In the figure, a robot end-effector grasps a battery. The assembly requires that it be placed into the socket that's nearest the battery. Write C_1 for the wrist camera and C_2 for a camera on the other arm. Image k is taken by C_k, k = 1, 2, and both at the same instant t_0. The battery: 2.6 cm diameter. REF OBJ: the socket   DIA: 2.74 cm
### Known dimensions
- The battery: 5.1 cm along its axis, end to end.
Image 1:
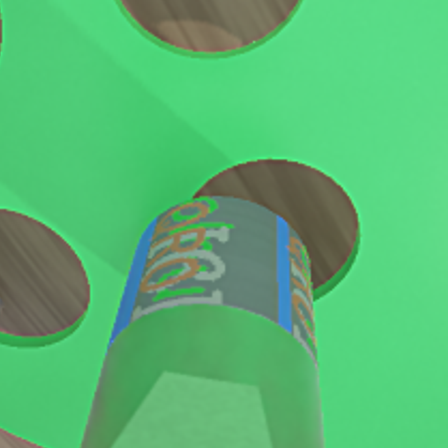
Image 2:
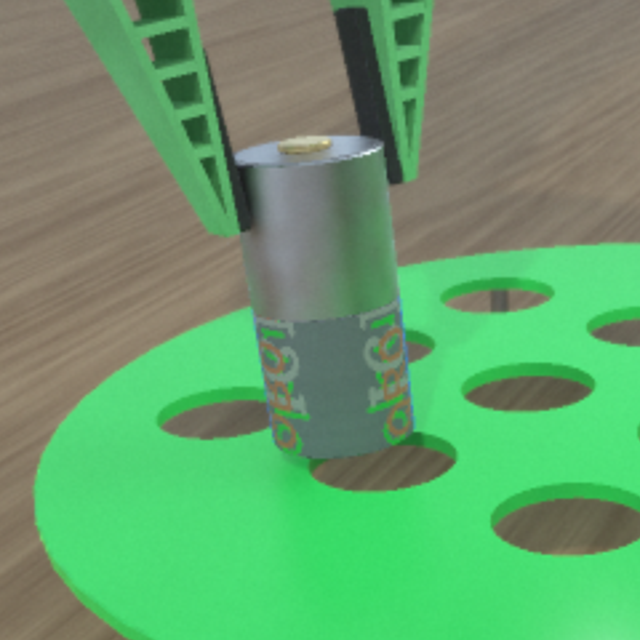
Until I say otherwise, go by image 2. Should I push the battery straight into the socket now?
Not yet. Tilt the battery's rear end 3 degrees toward the viewer, pivoting on its tip. Shift the battery 6 mm to the right and 5 mm toward the viewer. Then slide it straight in.
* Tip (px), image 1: [221, 272]
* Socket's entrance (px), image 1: [270, 240]
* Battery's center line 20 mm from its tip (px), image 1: [212, 362]
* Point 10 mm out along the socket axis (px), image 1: [273, 279]
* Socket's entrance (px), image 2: [383, 460]
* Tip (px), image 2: [344, 433]
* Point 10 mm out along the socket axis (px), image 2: [377, 408]
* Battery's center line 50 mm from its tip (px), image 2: [305, 149]
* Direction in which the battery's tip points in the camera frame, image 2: [0.08, 0.87, 0.49]
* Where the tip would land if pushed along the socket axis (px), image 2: [346, 453]
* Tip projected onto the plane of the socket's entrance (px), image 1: [222, 257]

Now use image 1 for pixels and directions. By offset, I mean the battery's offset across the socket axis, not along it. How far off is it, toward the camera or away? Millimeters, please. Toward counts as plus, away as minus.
-3 mm
